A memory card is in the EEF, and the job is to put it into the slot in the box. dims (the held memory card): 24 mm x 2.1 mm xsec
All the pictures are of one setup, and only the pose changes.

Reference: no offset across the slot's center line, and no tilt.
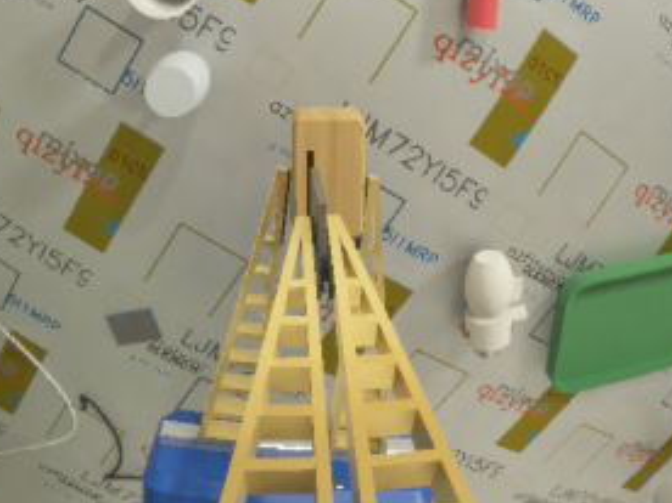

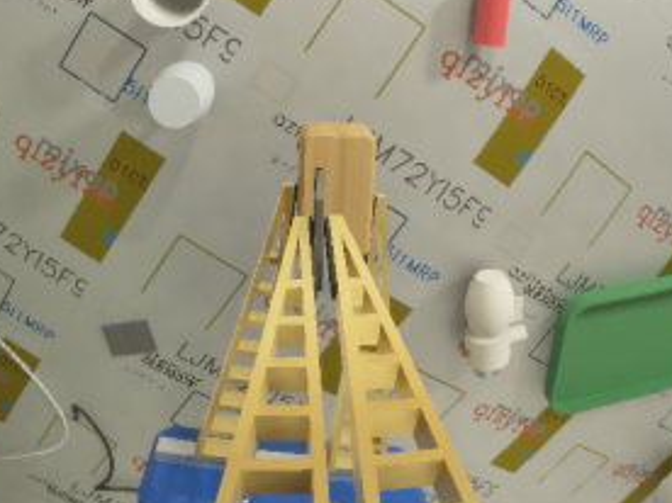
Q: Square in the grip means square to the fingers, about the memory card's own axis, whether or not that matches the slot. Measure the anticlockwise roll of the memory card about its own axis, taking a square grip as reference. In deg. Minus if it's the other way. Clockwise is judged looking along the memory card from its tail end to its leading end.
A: -0.1
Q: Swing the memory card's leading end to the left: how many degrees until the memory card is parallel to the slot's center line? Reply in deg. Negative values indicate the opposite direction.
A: 4.8
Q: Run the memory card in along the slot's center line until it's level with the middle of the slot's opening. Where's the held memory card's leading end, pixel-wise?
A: (318, 195)

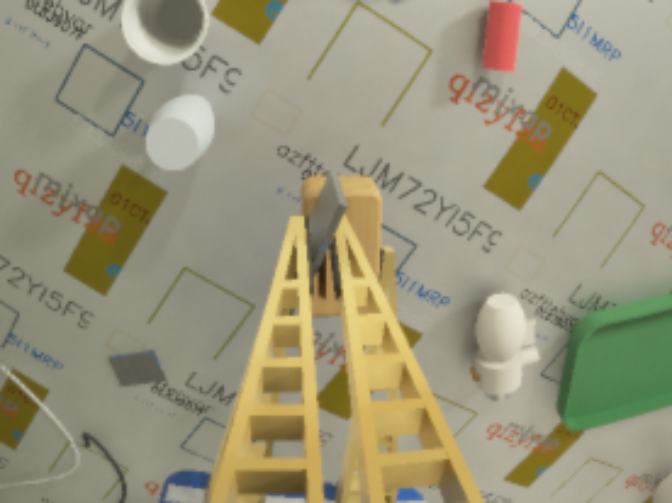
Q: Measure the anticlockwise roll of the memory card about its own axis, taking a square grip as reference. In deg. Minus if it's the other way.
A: -22.6
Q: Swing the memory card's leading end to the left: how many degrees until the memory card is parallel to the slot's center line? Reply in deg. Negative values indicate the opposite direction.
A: 0.5
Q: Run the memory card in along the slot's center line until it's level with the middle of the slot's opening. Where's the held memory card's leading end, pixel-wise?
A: (317, 206)

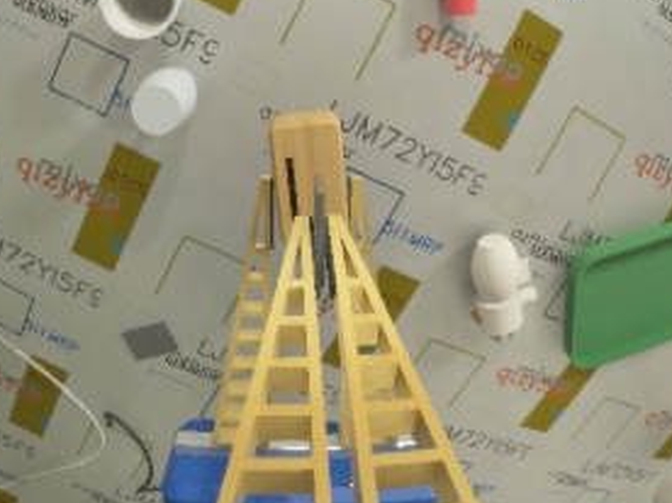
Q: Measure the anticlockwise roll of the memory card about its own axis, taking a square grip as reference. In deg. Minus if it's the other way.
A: -0.2
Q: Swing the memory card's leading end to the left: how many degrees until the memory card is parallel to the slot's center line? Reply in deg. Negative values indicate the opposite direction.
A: 1.7
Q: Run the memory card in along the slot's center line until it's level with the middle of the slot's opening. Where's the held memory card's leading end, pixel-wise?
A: (313, 190)

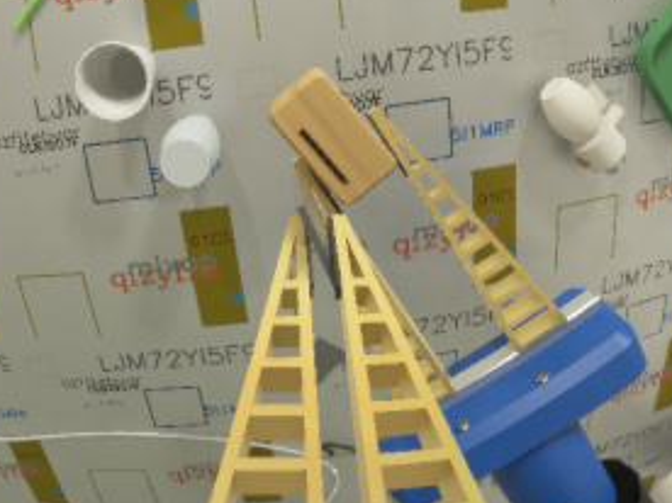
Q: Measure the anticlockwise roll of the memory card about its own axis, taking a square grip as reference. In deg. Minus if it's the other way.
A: 23.6
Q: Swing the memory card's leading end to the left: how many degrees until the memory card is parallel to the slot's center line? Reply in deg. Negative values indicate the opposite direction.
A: -0.4
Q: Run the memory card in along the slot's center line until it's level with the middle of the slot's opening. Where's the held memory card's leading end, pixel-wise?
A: (306, 185)
